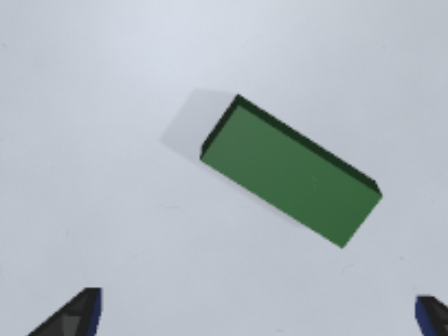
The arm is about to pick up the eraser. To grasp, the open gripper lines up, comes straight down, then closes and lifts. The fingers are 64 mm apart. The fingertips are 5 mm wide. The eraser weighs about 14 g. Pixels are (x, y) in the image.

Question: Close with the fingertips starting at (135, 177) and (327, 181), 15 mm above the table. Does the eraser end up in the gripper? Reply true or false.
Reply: false
